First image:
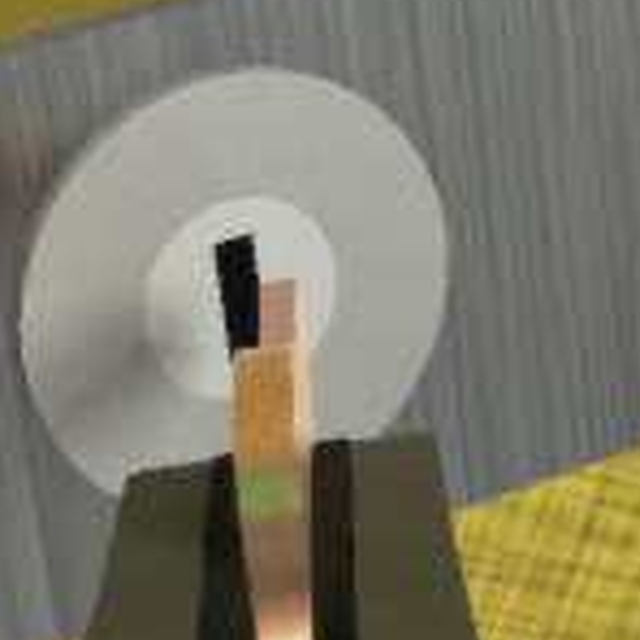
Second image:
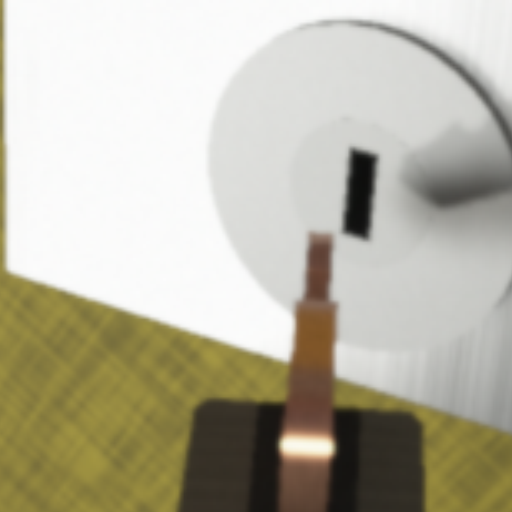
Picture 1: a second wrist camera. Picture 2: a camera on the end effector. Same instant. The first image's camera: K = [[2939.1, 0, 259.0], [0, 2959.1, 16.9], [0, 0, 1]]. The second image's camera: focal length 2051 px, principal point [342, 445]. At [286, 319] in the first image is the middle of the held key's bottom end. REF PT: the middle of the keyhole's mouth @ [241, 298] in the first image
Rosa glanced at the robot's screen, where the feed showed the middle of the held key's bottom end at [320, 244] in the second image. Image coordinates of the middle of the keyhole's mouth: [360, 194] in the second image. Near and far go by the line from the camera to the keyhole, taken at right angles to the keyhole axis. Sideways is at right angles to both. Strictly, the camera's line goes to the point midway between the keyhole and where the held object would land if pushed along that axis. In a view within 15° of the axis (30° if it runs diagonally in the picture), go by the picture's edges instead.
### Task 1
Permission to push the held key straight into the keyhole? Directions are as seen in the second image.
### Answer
No. Tilt the held key's tail end 20° up in the image and 14° farther from the camera, pivoting on its tip. Move the held key 1 mm up in the image and 1 mm closer to the camera. Then guide it straight in.
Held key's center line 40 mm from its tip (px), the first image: [292, 634]
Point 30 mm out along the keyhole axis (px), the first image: [448, 466]
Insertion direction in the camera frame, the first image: [-0.40, -0.24, 0.88]
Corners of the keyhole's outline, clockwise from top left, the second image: [349, 145], [379, 154], [370, 242], [341, 233]
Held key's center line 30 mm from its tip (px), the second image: [307, 443]
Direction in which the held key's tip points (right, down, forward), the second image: [0.02, -0.57, 0.82]
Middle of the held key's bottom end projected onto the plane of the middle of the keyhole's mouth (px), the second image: [359, 208]
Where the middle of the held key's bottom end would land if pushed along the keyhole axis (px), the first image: [237, 279]
